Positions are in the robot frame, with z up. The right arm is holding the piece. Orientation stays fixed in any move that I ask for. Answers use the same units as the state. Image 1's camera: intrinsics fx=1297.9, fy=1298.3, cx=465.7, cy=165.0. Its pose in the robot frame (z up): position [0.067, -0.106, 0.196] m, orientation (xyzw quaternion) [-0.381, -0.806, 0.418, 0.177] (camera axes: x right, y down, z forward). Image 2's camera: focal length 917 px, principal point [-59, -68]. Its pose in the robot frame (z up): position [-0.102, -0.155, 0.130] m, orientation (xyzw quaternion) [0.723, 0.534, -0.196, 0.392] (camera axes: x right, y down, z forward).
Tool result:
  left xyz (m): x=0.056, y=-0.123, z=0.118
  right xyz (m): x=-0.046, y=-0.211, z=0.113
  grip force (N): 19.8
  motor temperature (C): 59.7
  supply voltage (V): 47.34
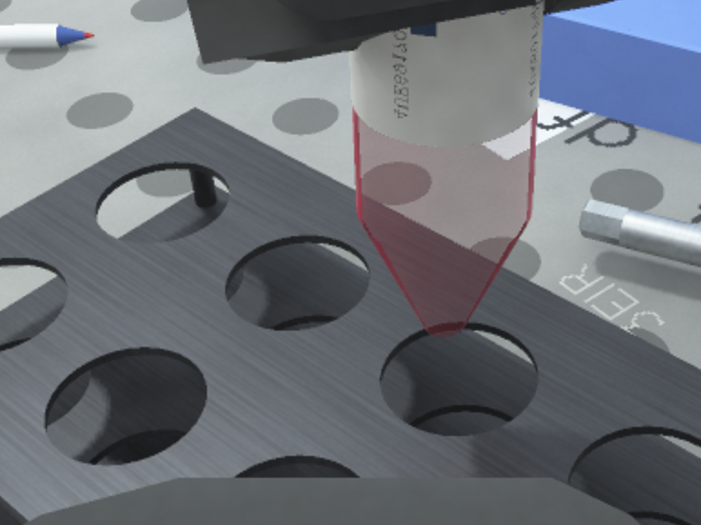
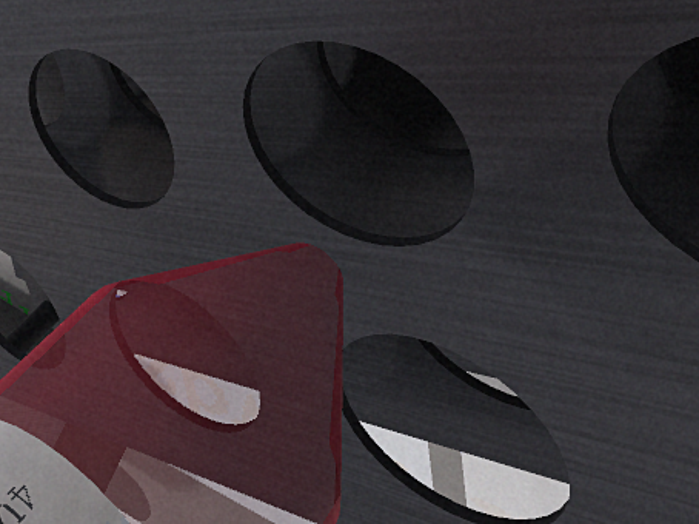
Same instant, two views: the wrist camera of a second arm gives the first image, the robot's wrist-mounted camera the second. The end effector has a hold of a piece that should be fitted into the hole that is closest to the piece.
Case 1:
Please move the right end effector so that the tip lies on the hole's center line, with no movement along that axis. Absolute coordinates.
x=-0.051, y=-0.213, z=0.113
